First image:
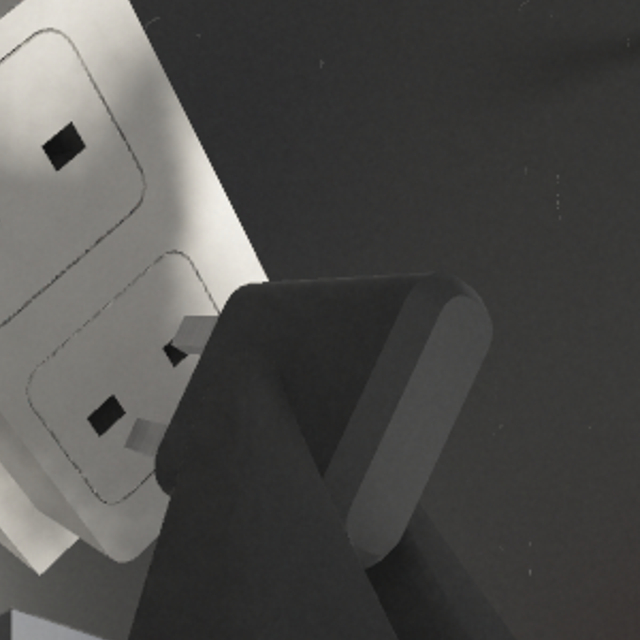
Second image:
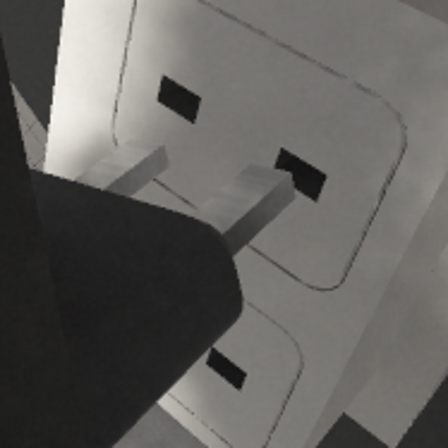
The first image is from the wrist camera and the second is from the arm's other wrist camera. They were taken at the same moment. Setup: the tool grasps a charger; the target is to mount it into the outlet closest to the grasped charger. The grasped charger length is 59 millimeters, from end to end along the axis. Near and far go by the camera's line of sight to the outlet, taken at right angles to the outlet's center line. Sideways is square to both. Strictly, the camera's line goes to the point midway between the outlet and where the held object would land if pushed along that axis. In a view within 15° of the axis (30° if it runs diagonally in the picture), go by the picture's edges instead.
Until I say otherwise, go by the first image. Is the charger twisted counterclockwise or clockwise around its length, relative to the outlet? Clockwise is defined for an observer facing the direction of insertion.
Counterclockwise
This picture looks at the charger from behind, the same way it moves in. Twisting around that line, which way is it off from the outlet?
Counterclockwise.
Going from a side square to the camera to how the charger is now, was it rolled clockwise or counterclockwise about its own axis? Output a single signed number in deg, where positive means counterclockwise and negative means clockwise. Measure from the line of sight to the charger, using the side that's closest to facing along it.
-17
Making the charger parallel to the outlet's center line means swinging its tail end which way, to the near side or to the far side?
Far side
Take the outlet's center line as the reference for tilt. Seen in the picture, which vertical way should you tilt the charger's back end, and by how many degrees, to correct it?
Down, 3°
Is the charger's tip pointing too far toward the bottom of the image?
Yes
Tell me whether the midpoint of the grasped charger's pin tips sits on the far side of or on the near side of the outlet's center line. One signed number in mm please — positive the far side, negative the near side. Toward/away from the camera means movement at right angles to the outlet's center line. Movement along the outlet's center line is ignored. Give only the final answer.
-1.2
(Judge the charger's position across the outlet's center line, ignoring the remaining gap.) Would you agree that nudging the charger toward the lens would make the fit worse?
Yes
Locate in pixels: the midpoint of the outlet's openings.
(144, 380)
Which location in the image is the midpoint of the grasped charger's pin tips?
(160, 385)
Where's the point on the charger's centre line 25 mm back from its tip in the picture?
(242, 398)
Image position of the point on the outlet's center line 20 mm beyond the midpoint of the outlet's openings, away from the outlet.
(206, 396)
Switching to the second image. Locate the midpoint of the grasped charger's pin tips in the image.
(210, 163)
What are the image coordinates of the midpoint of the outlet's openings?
(236, 135)
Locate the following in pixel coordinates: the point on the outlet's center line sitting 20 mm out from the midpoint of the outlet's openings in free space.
(151, 196)
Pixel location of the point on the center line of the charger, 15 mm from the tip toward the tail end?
(142, 218)
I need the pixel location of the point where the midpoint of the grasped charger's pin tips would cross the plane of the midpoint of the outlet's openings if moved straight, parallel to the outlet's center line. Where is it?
(239, 142)
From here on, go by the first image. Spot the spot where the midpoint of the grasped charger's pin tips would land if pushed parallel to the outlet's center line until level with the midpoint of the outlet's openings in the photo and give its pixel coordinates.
(139, 380)
